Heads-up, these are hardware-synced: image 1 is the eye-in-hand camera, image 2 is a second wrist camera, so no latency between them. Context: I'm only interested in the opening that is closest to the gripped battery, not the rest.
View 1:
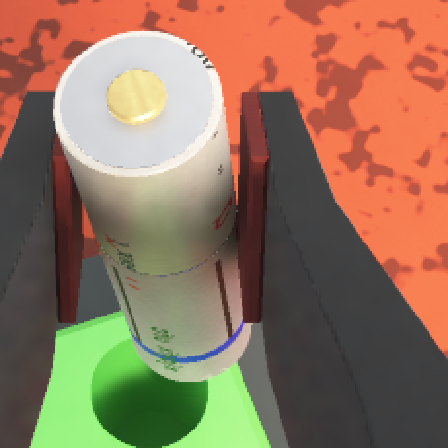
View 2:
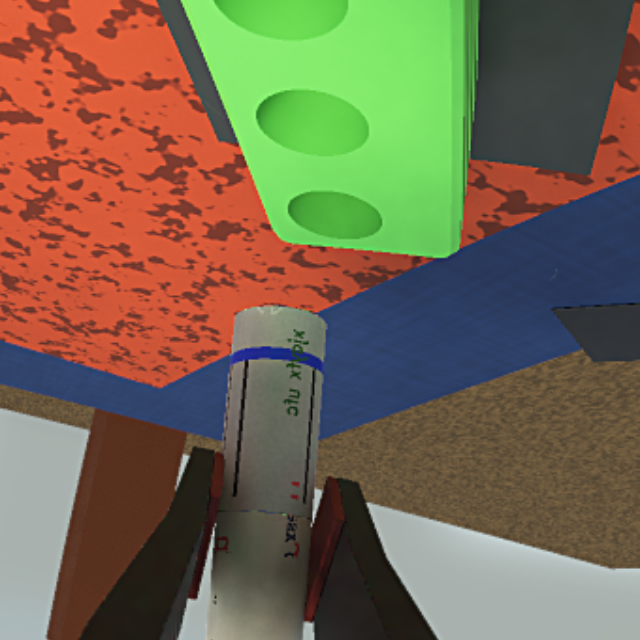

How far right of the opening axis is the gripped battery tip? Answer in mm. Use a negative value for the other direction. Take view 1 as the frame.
6.6

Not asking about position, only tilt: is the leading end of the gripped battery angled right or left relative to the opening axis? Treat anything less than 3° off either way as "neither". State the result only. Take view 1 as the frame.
right

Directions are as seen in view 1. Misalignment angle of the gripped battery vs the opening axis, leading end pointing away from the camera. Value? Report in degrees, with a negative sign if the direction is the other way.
-1

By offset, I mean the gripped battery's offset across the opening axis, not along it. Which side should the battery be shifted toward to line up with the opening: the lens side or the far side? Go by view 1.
the lens side

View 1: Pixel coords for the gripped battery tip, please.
(191, 325)

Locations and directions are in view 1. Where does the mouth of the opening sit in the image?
(149, 390)

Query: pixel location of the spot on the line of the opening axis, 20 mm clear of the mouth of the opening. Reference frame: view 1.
(148, 350)

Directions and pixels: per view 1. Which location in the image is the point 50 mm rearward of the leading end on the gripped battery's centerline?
(153, 167)

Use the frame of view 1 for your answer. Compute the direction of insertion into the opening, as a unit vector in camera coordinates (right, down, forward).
[0.00, 0.45, 0.89]

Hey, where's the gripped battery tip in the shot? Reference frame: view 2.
(280, 320)

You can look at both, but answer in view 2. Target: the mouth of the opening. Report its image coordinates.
(334, 216)

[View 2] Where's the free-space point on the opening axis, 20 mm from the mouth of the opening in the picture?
(319, 301)

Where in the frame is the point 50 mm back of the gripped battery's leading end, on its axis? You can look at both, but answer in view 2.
(259, 572)

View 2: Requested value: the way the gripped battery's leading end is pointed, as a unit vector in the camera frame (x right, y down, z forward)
[0.08, -0.99, 0.10]

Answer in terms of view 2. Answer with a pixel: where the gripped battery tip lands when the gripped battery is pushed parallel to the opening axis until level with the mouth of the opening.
(302, 213)

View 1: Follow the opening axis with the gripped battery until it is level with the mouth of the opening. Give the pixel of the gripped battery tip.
(188, 378)
